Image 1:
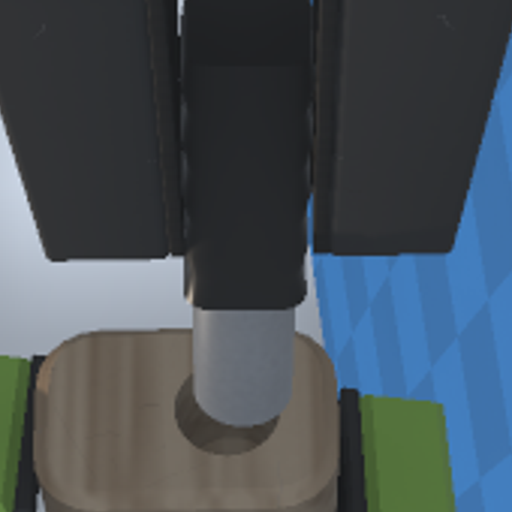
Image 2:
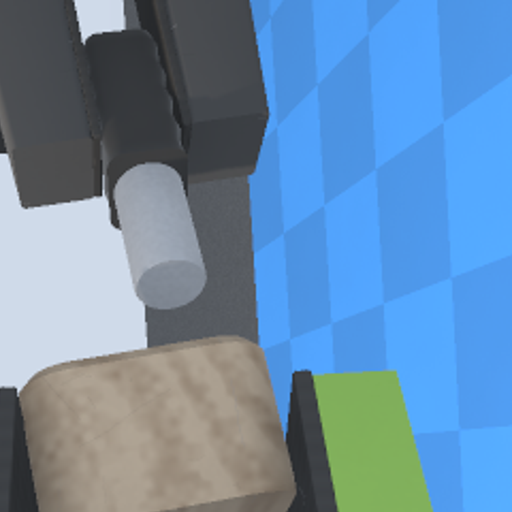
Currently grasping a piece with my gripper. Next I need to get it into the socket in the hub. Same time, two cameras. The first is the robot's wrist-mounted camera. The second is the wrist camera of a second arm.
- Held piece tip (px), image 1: (243, 392)
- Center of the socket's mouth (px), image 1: (227, 408)
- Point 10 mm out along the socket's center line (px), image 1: (224, 352)
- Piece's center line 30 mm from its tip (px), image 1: (246, 107)
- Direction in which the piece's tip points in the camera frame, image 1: [0.00, 0.66, 0.75]
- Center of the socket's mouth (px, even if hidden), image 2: (171, 370)
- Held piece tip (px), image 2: (170, 285)
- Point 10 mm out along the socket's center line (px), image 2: (154, 291)
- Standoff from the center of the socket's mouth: 9 mm
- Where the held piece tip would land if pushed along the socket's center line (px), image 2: (187, 357)
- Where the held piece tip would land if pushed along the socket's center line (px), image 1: (244, 439)
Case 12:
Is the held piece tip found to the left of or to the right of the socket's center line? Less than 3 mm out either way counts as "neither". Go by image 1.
neither
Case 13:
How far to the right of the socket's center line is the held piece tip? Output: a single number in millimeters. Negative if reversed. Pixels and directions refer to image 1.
1
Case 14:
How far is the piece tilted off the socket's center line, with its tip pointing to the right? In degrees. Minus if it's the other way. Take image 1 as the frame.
-2
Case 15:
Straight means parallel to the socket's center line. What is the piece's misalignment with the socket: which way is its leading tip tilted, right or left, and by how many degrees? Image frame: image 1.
Left, 2 degrees
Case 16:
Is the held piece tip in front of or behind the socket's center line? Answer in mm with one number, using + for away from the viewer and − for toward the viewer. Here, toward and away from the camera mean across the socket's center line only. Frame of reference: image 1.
-3
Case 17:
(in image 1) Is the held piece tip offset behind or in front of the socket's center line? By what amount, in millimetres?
In front, 3 mm
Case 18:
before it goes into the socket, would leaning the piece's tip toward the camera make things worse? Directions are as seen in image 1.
yes
